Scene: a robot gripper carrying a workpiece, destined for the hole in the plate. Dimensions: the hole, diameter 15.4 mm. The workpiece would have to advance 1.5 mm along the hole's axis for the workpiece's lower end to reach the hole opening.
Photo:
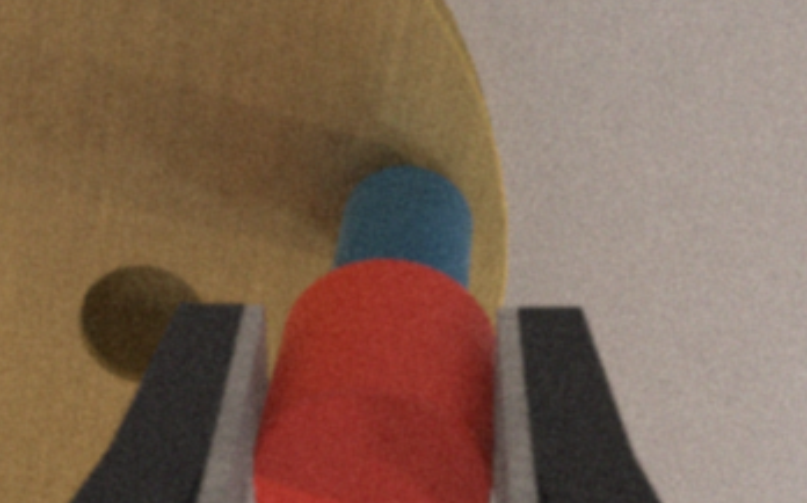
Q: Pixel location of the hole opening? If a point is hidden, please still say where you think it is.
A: x=143, y=325
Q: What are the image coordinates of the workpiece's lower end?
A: x=408, y=223
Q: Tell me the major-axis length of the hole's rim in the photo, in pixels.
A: 131 px
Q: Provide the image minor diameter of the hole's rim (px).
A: 116 px
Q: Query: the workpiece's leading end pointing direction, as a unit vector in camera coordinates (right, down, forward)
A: [0.05, -0.51, 0.86]
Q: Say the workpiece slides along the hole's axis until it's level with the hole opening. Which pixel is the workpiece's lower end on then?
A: x=407, y=219
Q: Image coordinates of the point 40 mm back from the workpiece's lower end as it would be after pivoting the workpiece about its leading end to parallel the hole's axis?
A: x=414, y=378
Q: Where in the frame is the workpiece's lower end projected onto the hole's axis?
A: x=141, y=330
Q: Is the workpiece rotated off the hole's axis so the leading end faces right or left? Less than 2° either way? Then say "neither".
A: Right
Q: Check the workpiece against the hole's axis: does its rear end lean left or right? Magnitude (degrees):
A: Left, 3°
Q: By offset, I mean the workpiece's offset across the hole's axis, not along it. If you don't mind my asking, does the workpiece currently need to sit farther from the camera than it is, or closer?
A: farther
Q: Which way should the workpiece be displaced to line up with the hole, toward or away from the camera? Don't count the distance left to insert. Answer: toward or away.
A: away
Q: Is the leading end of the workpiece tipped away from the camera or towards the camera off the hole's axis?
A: Towards
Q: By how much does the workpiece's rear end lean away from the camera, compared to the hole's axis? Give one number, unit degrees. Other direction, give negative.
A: +10
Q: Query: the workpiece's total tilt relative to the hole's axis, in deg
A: 11°
